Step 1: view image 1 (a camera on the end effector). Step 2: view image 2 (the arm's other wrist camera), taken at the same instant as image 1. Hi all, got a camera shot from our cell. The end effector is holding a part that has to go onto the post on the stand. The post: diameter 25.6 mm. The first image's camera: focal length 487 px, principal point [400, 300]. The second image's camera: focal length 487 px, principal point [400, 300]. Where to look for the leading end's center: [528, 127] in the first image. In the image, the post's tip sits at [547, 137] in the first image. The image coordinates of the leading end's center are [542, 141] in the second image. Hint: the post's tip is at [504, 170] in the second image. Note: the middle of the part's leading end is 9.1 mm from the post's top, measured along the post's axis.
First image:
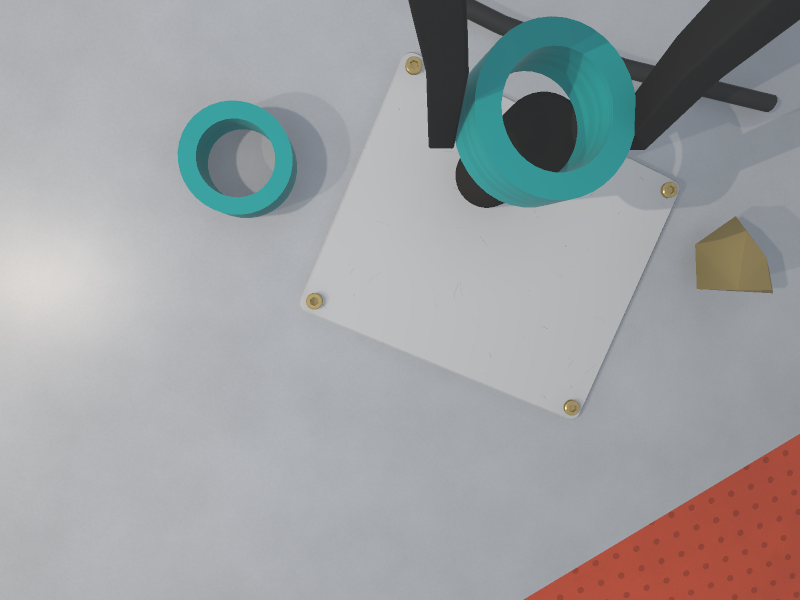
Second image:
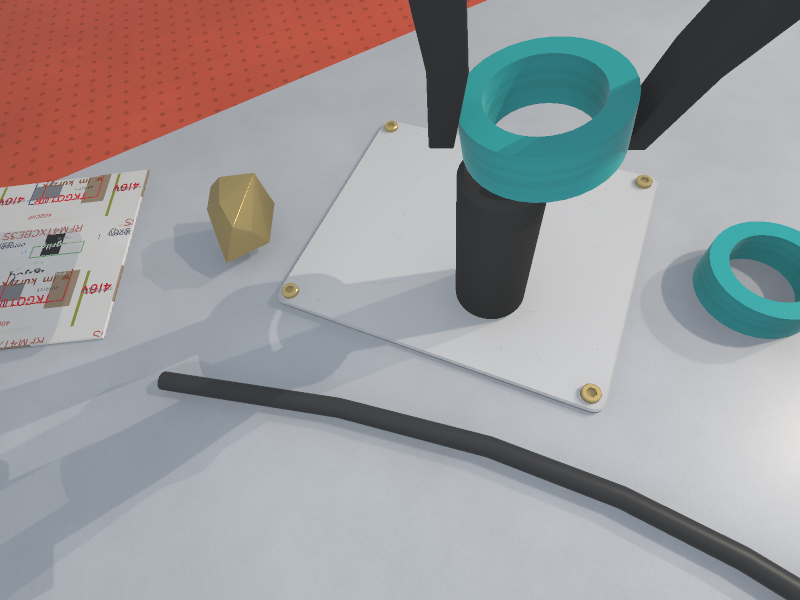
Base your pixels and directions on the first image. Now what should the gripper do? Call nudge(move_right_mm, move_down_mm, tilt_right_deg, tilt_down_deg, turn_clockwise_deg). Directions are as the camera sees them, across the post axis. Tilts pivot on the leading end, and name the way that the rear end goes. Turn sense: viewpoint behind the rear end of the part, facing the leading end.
nudge(8.6, -0.1, -7, 1, 0)
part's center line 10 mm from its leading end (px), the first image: [548, 115]
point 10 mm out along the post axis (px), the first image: [562, 127]
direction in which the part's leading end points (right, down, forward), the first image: [-0.22, -0.07, 0.97]
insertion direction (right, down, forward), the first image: [-0.09, -0.08, 0.99]
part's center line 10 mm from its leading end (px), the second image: [543, 108]
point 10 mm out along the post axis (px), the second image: [507, 141]
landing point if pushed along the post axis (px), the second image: [536, 167]
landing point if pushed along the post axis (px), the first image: [516, 136]
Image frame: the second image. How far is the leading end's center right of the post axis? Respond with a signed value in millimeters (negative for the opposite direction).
8
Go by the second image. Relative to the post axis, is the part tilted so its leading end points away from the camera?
yes
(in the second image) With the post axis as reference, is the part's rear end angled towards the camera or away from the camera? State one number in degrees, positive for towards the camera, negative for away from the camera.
2
